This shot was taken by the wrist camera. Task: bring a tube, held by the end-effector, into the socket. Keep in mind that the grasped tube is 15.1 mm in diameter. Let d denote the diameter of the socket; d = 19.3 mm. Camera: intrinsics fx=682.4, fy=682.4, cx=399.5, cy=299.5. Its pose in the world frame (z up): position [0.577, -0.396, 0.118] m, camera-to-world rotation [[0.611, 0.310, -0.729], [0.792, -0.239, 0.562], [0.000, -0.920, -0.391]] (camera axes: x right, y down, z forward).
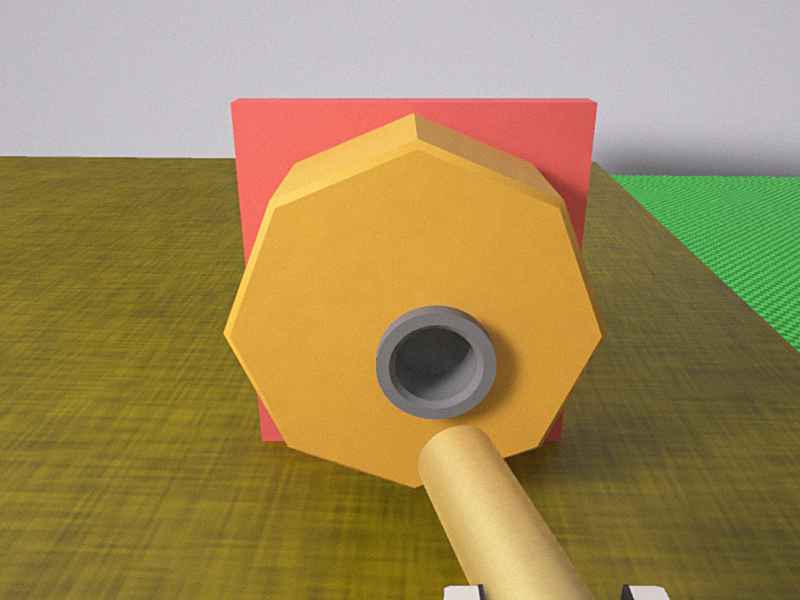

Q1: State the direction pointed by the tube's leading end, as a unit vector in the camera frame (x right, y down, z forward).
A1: [-0.26, -0.40, 0.88]

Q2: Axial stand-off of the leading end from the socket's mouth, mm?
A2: 32.6 mm

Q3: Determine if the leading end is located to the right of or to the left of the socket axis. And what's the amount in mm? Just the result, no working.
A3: 2.0 mm right

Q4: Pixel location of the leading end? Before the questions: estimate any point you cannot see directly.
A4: (456, 459)

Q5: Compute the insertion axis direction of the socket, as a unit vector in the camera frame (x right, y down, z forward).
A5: [0.00, -0.39, 0.92]

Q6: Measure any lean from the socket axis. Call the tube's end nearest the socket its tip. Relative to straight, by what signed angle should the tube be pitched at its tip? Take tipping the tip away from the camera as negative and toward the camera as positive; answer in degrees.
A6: -3°

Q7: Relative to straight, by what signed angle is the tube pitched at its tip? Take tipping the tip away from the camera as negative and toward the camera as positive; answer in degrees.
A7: +3°

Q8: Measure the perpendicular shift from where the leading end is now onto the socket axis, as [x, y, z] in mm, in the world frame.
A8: [-1.3, -1.7, 1.7]

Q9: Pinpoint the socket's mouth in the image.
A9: (436, 368)

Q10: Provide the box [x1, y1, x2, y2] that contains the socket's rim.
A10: [395, 331, 477, 403]

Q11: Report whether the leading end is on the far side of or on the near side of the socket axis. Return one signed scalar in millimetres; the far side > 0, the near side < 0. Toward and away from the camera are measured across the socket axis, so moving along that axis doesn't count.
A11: +2.0

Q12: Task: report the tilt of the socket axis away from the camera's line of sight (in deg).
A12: 29

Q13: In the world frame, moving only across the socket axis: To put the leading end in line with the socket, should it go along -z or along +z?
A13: +z

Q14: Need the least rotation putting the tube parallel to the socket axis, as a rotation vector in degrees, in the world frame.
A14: [-1, -1, -15]

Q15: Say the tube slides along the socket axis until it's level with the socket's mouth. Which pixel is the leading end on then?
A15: (445, 374)

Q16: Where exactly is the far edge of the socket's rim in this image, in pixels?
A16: (440, 403)

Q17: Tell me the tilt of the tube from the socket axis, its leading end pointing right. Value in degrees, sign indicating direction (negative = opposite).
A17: -15

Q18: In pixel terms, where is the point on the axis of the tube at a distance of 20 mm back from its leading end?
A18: (496, 532)

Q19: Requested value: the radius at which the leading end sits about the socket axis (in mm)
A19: 2.8
